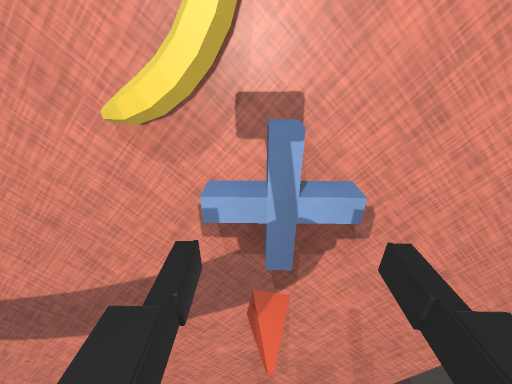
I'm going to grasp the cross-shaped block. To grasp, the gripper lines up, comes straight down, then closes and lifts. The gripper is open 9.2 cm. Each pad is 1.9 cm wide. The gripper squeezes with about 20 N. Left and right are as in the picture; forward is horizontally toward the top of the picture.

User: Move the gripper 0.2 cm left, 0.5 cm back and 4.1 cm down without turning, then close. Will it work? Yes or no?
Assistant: No

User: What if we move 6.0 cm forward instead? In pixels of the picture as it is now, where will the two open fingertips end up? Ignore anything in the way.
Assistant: (183, 137) and (422, 138)

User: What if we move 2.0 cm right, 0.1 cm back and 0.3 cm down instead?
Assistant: (240, 250) and (416, 253)

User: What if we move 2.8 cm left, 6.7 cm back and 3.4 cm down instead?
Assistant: (184, 288) and (301, 289)

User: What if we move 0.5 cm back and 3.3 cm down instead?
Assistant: (213, 224) and (354, 225)
